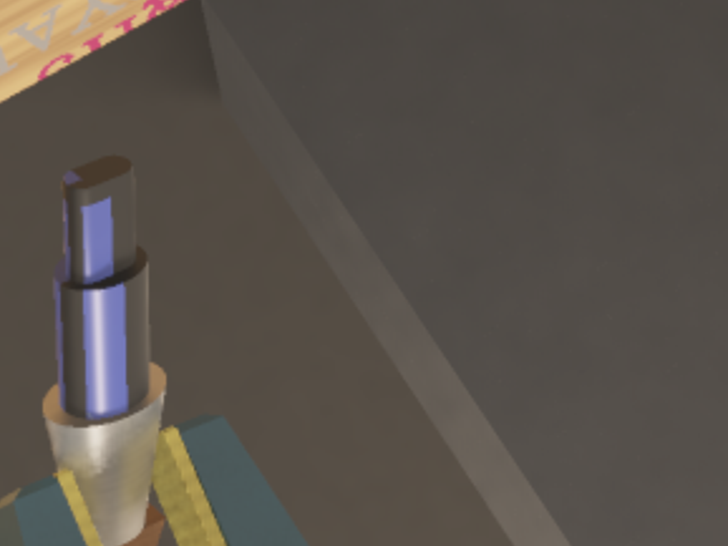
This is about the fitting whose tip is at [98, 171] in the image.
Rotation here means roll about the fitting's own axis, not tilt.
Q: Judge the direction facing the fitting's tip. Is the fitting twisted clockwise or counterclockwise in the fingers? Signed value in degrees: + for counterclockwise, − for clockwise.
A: 4
